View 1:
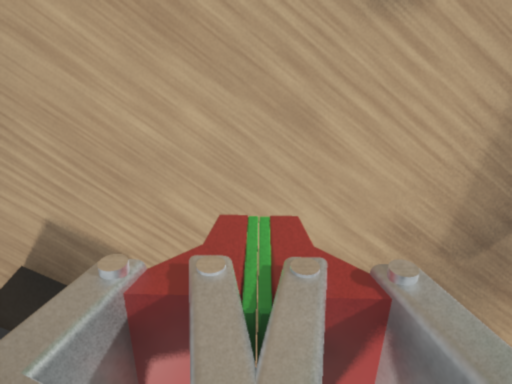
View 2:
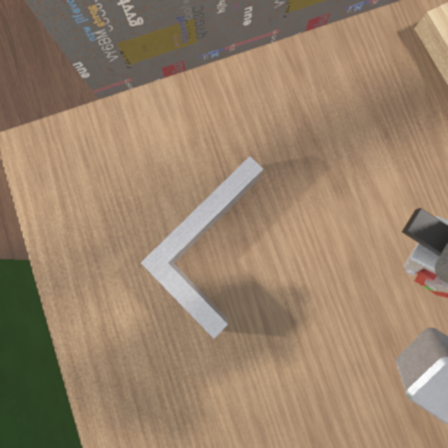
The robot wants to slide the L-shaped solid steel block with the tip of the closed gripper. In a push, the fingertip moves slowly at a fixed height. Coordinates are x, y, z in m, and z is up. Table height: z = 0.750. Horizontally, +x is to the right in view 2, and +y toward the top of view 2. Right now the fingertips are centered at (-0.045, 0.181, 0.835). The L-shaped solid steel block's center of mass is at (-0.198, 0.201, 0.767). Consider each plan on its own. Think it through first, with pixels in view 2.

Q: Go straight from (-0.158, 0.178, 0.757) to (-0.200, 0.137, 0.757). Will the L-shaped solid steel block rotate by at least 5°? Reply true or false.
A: Center of mass: (200, 245)
Path: (247, 273) to (197, 324)
Looking along the push, its line passes 0.044 m left of the center of mass.
Pushing on the left turns it clockwise.
Answer: true

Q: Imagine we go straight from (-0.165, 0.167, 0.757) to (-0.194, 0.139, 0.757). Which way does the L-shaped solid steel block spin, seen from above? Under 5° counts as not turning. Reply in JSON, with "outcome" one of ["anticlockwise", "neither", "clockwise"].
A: Center of mass: (200, 245)
Path: (239, 286) to (205, 321)
Looking along the push, its line passes 0.047 m left of the center of mass.
Pushing on the left turns it clockwise.
Answer: {"outcome": "clockwise"}

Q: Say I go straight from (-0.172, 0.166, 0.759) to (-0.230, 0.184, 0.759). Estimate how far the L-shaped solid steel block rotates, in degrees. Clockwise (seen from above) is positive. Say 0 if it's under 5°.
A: Center of mass: (200, 245)
Path: (231, 288) to (162, 267)
Looking along the push, its line passes 0.026 m left of the center of mass.
Pushing on the left turns it clockwise.
Answer: 36

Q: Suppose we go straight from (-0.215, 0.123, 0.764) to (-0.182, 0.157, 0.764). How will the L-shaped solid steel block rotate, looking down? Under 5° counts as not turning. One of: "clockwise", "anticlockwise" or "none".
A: Center of mass: (200, 245)
Path: (178, 342) to (220, 299)
Looking along the push, its line passes 0.043 m right of the center of mass.
Pushing on the right turns it counterclockwise.
Answer: anticlockwise

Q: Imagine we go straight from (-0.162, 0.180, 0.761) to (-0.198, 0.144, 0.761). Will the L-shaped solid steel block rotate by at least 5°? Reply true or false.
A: Center of mass: (200, 245)
Path: (244, 271) to (200, 315)
Looking along the push, its line passes 0.041 m left of the center of mass.
Pushing on the left turns it clockwise.
Answer: true

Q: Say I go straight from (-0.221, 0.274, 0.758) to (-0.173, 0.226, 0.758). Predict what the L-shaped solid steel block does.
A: Center of mass: (200, 245)
Path: (175, 163) to (230, 218)
Looking along the push, its line passes 0.035 m left of the center of mass.
Pushing on the left turns it clockwise.
Answer: It slides, and turns clockwise by about 40° (seen from above).
